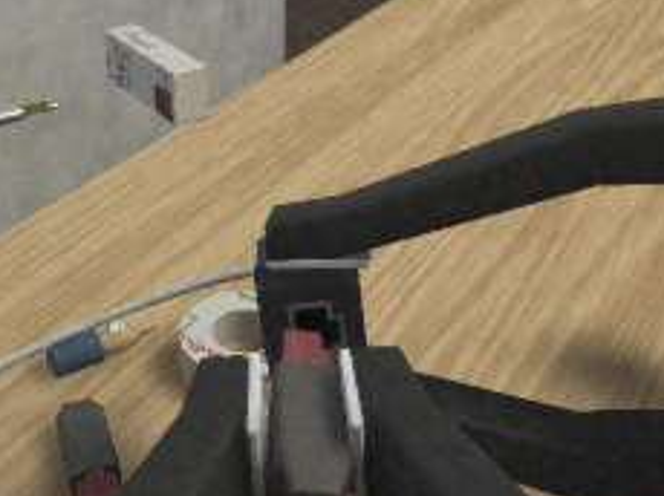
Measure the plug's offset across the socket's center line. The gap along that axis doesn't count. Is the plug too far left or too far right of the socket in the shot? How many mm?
Left, 3 mm
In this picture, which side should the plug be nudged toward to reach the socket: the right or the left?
It should be nudged toward the right.
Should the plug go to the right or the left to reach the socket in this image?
The right
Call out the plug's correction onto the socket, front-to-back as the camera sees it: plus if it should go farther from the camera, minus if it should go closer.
+4 mm
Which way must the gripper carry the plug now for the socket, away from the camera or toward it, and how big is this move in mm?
Away from the camera, 4 mm.
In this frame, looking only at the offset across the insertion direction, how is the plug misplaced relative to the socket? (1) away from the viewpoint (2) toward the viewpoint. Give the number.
2
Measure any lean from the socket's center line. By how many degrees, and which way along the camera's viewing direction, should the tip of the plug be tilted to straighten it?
7° away from the camera
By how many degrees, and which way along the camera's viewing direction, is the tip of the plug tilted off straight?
7° toward the camera
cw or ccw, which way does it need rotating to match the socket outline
ccw
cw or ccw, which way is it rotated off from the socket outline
cw
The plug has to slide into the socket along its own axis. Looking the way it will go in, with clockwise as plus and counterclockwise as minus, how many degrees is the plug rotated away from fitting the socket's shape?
+14°
